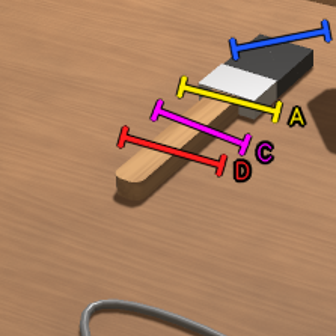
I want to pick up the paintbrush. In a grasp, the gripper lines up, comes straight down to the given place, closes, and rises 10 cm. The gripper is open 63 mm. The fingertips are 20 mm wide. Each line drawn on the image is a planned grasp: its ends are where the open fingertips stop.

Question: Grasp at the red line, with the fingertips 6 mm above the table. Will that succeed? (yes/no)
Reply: yes
